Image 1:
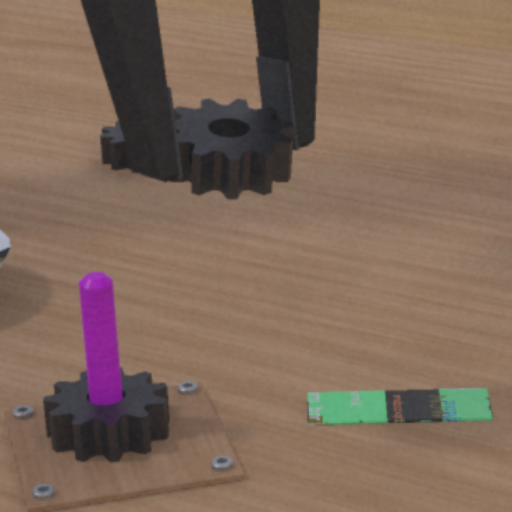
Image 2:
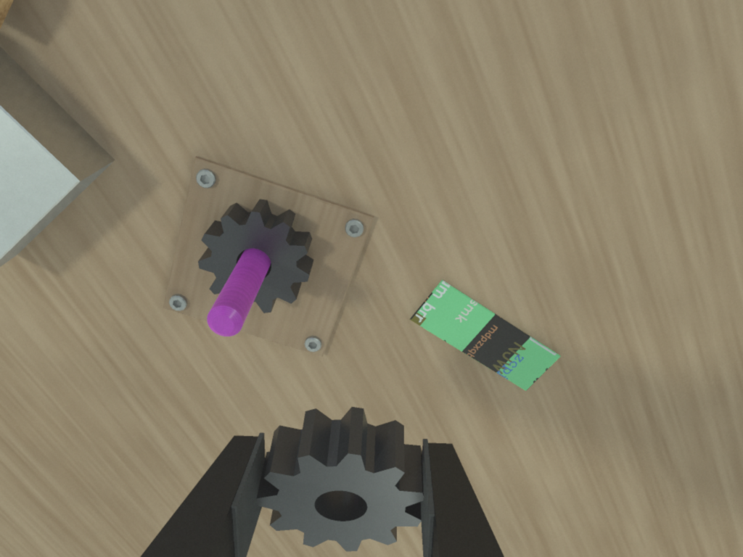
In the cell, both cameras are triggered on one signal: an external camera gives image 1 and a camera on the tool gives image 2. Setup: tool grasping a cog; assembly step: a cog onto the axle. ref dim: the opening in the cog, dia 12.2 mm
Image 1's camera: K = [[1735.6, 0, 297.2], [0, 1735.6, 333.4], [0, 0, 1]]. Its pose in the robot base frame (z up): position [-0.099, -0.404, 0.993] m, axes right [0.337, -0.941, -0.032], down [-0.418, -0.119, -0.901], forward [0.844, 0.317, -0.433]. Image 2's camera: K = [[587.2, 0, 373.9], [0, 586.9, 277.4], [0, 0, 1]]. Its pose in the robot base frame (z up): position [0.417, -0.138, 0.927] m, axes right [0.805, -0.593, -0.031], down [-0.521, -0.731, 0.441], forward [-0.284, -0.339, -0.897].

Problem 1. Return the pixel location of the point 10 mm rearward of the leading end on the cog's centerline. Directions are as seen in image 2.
x=341, y=495
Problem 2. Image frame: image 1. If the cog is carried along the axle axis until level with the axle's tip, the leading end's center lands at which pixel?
x=232, y=265
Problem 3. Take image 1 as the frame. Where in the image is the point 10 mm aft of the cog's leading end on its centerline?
x=228, y=136
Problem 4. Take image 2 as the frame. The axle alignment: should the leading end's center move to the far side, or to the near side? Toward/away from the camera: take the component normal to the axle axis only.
near side
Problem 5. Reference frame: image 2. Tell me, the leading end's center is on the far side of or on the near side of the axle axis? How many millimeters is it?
7.6 mm to the far side
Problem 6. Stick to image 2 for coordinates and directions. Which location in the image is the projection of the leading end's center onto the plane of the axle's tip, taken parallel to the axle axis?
x=353, y=382
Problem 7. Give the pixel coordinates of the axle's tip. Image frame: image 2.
x=223, y=324
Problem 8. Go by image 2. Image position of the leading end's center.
x=344, y=459
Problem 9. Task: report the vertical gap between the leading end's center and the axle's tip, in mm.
31.7
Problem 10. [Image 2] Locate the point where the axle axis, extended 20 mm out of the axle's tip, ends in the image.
x=202, y=365
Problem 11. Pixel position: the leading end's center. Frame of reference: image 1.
x=226, y=167
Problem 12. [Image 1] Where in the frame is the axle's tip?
x=95, y=275
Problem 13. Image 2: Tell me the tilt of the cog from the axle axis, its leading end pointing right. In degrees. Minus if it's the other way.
-3
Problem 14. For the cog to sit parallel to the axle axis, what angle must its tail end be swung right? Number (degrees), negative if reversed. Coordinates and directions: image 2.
-3
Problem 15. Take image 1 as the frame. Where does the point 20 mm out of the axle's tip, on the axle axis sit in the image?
x=89, y=213
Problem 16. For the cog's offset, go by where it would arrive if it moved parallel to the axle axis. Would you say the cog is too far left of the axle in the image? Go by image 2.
No
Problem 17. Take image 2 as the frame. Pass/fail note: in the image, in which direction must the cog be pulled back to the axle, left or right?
Left
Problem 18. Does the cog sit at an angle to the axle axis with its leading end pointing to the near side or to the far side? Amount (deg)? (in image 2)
9° to the near side
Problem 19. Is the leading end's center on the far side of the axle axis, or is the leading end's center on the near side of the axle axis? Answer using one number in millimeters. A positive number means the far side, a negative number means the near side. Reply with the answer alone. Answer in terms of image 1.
0.6
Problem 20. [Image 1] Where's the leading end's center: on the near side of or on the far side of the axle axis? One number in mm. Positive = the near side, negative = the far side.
-0.6
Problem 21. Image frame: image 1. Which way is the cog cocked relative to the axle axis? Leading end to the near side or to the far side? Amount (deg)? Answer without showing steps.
9° to the far side
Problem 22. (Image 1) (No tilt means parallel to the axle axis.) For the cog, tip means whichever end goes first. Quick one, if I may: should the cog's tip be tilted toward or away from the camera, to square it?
Toward
